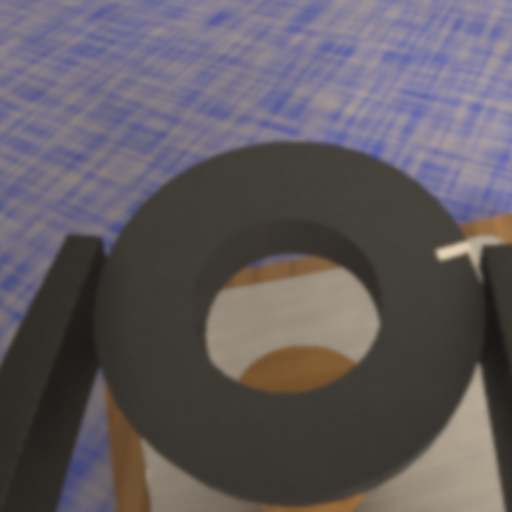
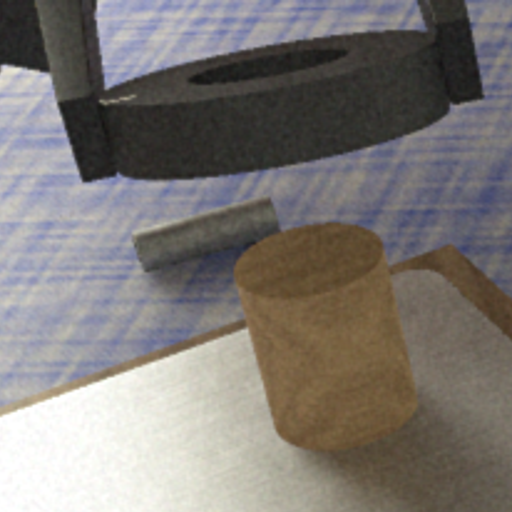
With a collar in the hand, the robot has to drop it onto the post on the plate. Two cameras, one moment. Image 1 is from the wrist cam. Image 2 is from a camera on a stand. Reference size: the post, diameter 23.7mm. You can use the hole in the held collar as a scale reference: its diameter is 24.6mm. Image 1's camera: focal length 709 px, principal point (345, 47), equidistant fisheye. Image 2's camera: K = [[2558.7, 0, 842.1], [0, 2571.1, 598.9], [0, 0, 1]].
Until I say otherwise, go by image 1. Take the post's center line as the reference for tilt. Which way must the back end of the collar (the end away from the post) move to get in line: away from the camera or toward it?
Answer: Away from the camera

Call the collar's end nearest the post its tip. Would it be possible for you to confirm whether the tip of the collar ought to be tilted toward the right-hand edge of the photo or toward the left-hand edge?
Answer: It ought to be tilted toward the left-hand edge.

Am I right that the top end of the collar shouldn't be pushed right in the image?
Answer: No

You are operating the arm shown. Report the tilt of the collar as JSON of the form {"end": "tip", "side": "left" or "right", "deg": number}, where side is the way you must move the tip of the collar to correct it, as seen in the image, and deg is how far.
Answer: {"end": "tip", "side": "left", "deg": 3}

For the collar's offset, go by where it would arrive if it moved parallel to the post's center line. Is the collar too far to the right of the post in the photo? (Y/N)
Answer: N
